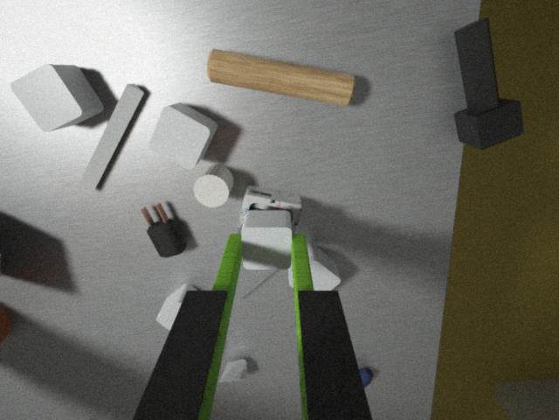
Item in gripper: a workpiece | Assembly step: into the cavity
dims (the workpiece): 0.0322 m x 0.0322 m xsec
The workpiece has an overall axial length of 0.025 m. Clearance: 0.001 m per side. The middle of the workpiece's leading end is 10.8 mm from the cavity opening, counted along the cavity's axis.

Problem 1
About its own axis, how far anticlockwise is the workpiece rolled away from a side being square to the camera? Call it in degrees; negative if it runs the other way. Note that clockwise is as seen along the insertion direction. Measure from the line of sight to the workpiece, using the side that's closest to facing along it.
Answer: 4.5
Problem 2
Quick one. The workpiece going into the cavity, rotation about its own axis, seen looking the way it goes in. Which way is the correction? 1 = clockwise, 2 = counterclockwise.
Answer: 1
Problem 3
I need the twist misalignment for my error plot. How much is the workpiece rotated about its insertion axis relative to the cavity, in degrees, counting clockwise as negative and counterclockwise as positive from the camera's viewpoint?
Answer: 12.9°
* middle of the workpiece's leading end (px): x=268, y=230
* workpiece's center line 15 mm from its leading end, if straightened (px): x=267, y=240
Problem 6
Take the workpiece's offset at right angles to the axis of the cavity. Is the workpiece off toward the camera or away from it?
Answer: toward
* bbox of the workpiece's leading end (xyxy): [245, 210, 290, 249]
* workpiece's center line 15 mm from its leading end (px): x=267, y=240
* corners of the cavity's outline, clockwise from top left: x=250, y=201, x=295, y=210, x=284, y=248, x=242, y=240
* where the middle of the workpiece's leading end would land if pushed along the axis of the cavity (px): x=268, y=223
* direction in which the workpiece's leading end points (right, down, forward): [0.00, -0.42, 0.91]
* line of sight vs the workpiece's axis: 29.0 degrees
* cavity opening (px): x=268, y=226
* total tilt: 0.0 degrees
